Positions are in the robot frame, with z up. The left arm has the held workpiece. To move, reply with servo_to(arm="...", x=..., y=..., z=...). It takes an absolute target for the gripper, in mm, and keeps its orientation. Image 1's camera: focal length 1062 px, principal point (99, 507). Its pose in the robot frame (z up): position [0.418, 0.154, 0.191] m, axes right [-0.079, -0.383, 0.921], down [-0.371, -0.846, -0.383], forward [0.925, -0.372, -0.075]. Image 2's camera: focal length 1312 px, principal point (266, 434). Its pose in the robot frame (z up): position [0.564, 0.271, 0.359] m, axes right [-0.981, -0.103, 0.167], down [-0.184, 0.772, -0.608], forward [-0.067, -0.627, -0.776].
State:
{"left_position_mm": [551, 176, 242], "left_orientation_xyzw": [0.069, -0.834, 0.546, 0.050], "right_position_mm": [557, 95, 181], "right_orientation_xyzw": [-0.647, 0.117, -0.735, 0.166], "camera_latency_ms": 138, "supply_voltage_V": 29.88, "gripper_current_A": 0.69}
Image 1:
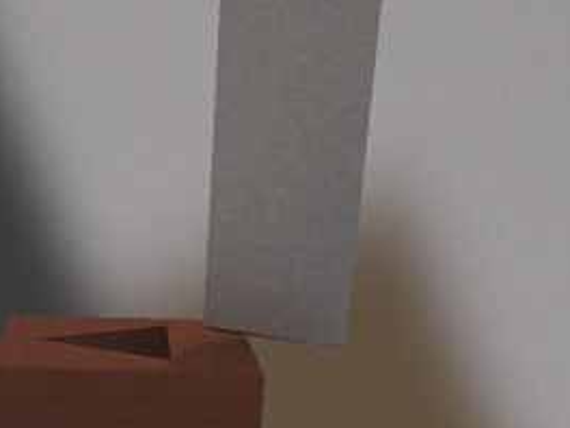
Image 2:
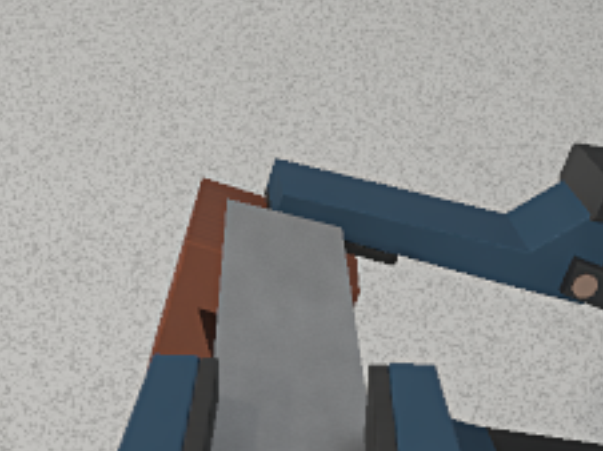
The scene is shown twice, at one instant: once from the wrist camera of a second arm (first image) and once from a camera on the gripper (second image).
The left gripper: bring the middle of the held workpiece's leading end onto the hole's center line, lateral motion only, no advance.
servo_to(arm="left", x=552, y=184, z=223)
